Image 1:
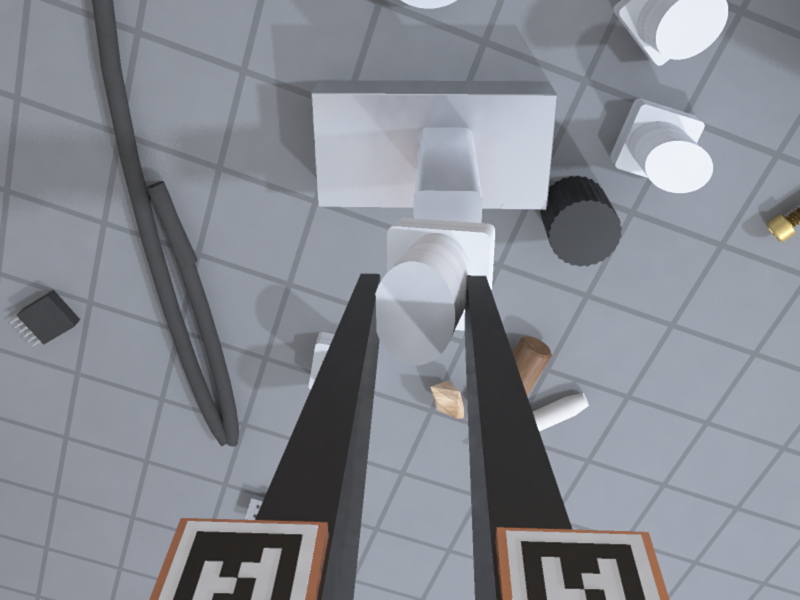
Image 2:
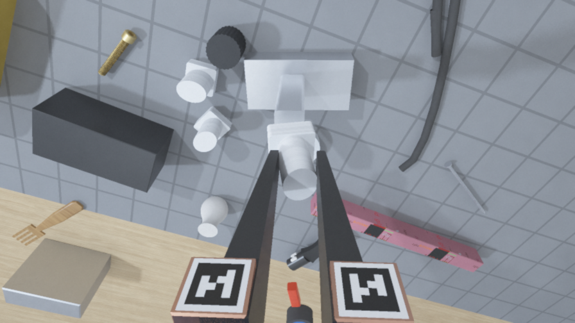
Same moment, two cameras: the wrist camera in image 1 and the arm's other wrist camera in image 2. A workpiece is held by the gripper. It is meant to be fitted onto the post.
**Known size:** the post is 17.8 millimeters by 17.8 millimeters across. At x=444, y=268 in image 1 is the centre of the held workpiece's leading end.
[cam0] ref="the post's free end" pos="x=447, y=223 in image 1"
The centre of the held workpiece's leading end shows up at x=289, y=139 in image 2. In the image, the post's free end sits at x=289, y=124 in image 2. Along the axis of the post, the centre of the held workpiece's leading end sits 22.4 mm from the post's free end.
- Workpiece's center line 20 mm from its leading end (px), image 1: x=427, y=293
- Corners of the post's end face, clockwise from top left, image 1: x=413, y=190, x=483, y=191, x=479, y=254, x=413, y=253
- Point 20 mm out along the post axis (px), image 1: x=448, y=254
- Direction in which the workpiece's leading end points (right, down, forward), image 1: [0.23, -0.31, 0.92]
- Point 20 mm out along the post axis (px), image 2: x=287, y=141
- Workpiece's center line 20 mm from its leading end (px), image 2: x=295, y=165
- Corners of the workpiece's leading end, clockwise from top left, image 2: x=267, y=124, x=311, y=120, x=309, y=153, x=268, y=157
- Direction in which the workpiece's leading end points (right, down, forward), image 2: [-0.15, -0.68, 0.72]
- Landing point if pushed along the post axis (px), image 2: x=291, y=120
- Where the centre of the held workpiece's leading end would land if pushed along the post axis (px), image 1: x=443, y=231
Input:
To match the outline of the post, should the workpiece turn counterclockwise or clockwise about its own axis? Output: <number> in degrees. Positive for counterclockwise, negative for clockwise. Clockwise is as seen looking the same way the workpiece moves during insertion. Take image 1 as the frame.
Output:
0
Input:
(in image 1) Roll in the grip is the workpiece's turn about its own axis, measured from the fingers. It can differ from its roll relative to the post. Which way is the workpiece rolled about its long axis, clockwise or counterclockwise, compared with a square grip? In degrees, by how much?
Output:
1 deg clockwise
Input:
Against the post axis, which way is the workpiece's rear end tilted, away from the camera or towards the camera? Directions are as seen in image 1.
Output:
Towards
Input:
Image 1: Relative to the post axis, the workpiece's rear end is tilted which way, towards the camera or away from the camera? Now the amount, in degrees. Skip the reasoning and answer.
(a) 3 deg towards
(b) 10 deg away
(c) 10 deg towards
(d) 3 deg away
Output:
c
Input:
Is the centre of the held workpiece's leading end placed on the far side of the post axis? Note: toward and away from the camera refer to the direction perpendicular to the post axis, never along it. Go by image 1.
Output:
Yes
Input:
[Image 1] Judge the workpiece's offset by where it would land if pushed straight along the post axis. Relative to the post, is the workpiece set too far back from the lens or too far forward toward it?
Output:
Too far back from the lens, 2.4 mm.
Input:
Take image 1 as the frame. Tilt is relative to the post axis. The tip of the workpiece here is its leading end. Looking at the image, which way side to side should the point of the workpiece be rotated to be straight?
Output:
Left
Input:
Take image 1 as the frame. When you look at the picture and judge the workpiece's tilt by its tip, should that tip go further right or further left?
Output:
The tip should go further left.
